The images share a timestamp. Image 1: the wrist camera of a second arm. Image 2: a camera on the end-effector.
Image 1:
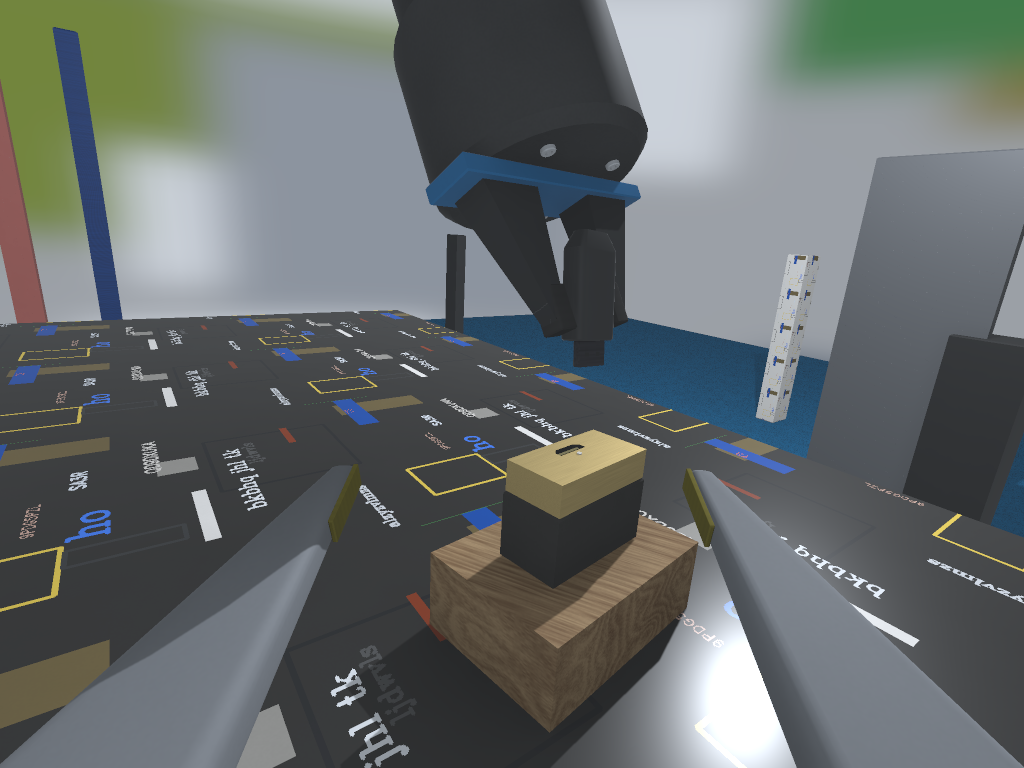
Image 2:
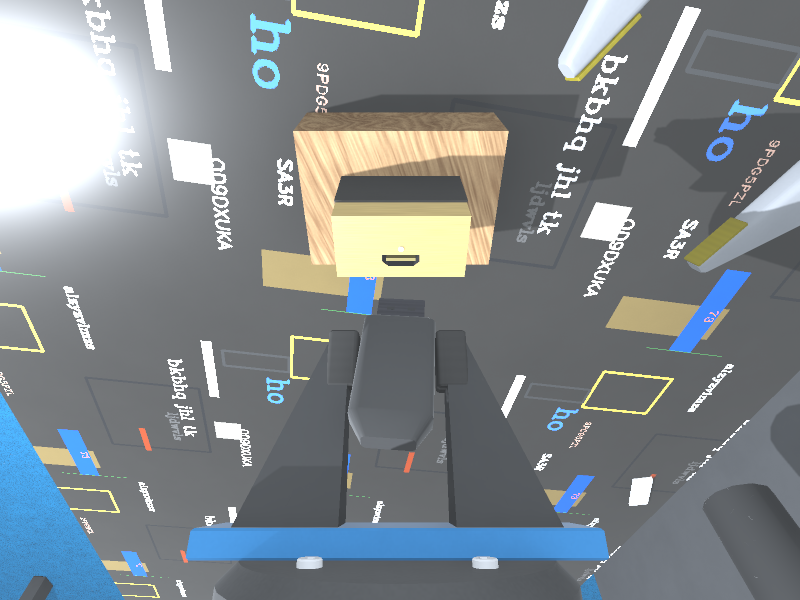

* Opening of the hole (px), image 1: [568, 449]
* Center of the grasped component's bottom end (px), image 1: [586, 365]
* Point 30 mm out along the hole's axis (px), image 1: [576, 372]
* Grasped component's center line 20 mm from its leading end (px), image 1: [588, 308]
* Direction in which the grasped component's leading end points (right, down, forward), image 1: [-0.02, 0.99, 0.14]
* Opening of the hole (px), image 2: [400, 260]
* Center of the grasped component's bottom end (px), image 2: [402, 303]
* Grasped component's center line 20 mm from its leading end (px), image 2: [397, 355]
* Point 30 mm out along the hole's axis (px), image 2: [401, 308]
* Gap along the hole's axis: 33.4 mm
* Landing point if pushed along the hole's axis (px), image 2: [401, 249]
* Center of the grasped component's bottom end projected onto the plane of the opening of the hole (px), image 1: [578, 453]
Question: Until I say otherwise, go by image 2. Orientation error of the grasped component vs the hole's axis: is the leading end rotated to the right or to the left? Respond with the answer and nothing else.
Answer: Right
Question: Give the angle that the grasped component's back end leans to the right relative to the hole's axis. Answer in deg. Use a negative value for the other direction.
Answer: -5
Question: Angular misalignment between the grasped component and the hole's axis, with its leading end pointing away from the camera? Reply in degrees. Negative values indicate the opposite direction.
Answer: -8
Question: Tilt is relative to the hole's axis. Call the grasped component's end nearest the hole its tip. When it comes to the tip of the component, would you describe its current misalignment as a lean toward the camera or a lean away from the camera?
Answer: Toward
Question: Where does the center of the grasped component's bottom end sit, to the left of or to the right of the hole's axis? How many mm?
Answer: 0.2 mm right
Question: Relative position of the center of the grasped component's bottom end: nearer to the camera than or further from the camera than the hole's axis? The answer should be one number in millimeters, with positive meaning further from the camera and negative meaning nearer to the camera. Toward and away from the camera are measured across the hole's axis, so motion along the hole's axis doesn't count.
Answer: -4.6
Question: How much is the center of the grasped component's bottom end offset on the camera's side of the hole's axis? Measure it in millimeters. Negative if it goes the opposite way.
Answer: 4.6
